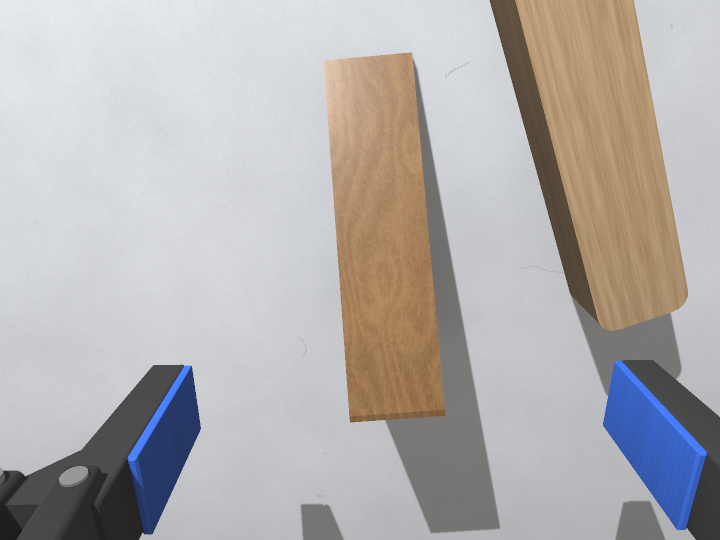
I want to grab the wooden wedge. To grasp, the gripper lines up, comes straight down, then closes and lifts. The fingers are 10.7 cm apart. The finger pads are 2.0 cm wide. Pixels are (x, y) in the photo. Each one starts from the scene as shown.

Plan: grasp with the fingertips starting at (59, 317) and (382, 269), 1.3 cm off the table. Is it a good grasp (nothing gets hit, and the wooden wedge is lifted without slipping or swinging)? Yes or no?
No

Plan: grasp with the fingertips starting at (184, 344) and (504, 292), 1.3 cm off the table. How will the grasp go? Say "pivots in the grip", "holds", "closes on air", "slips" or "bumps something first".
holds

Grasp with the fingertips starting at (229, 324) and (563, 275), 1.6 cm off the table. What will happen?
A finger hits the hammer on the way in.

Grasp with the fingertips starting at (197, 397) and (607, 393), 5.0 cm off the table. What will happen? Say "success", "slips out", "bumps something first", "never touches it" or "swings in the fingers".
never touches it

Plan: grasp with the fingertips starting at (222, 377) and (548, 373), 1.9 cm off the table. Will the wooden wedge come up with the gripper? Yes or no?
Yes

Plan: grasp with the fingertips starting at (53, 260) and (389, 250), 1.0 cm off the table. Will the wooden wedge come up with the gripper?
No.

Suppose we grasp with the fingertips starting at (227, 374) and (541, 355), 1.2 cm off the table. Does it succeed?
Yes

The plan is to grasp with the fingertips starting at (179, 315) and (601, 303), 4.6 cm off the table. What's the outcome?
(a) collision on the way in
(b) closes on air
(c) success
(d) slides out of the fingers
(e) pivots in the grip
b
